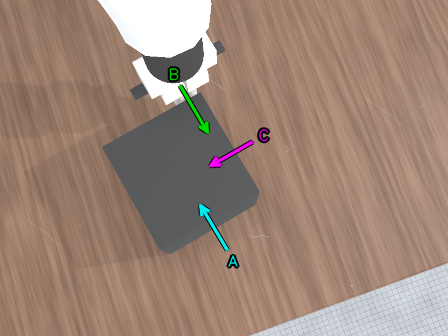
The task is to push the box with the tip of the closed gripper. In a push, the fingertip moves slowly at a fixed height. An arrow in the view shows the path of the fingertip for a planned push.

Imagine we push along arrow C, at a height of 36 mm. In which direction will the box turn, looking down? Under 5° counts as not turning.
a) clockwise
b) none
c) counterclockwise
b
